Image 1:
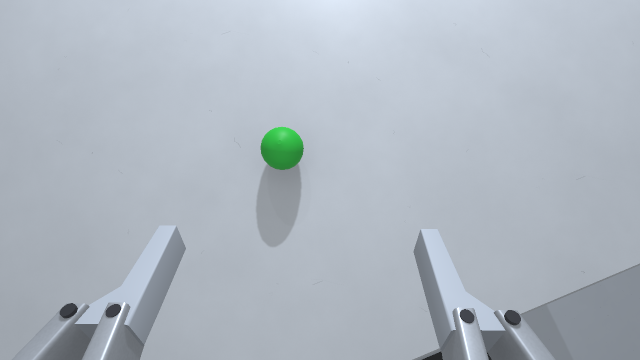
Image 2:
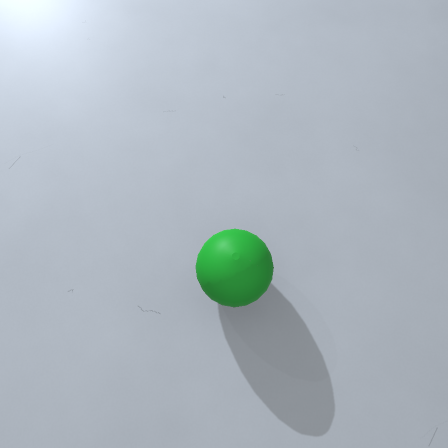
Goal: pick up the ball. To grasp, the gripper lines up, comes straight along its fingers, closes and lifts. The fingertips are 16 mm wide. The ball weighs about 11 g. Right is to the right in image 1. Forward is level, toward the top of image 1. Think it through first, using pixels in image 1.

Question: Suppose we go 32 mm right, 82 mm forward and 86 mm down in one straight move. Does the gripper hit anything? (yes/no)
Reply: Path of the gripper's tip: (298, 239) to (349, 129)
Height above the table: 104 mm to 17 mm
After 100 mm, a finger hits the ball at (268, 151).
Answer: yes
